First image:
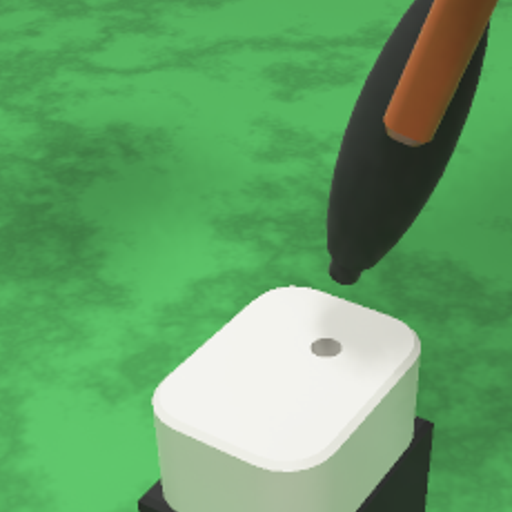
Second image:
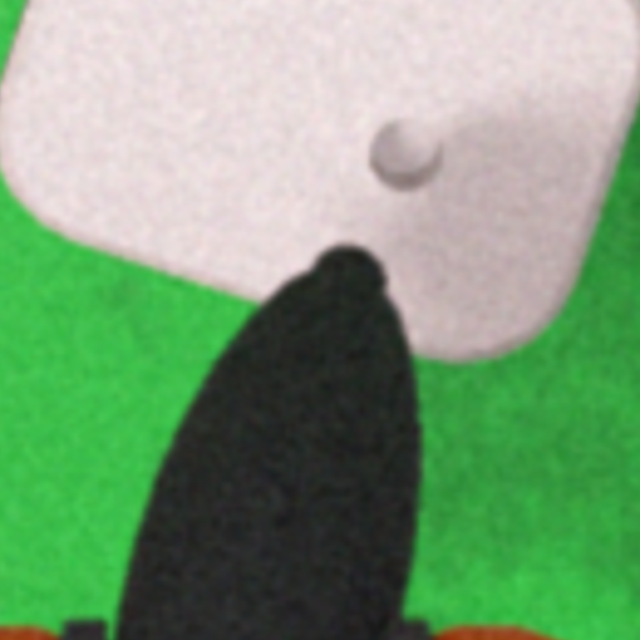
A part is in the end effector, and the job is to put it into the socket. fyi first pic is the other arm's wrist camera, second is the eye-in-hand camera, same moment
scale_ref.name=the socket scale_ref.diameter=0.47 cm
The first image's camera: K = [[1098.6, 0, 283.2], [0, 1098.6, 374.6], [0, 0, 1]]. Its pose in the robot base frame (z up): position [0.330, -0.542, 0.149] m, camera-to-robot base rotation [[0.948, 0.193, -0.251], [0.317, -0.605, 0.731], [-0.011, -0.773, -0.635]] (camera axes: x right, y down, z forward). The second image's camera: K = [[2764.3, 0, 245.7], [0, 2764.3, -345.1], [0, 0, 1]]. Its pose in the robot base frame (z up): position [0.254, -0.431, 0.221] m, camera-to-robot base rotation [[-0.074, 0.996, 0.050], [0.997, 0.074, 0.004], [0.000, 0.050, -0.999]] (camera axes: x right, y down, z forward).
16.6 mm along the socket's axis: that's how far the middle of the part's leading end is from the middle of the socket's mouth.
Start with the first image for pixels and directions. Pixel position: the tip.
(343, 273)
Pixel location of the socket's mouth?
(326, 347)
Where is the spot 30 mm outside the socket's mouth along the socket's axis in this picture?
(329, 167)
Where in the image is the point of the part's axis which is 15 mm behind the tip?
(376, 195)
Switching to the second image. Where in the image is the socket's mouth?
(406, 154)
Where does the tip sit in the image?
(349, 276)
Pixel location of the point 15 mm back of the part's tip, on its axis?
(306, 432)
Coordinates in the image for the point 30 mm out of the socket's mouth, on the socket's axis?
(439, 287)
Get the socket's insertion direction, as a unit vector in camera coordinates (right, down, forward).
[0.00, -0.05, 1.00]
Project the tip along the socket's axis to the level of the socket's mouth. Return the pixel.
(339, 203)
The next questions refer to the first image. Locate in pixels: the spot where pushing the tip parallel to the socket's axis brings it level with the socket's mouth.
(340, 368)
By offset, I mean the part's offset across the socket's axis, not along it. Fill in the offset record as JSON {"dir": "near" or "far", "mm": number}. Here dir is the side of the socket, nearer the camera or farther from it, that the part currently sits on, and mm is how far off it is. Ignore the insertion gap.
{"dir": "near", "mm": 4.7}
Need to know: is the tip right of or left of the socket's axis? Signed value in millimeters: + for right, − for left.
2.2
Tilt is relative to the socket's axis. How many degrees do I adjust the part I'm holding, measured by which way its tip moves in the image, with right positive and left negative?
14°
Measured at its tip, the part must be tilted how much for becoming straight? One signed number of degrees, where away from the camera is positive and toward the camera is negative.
-14°
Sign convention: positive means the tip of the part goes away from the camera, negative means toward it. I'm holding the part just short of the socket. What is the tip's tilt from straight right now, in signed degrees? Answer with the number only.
14
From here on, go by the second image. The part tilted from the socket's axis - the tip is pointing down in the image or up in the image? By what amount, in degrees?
17° up
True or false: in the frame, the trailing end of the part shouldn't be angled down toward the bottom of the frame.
True
